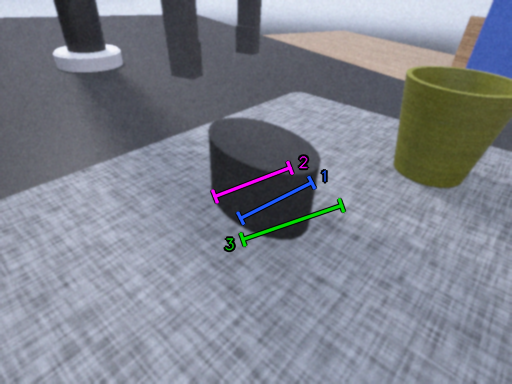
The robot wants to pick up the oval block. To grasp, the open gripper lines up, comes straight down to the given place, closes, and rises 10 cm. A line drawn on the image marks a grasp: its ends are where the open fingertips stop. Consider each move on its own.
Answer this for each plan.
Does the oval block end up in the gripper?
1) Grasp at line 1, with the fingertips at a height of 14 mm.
Yes.
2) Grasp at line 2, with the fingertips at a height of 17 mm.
Yes.
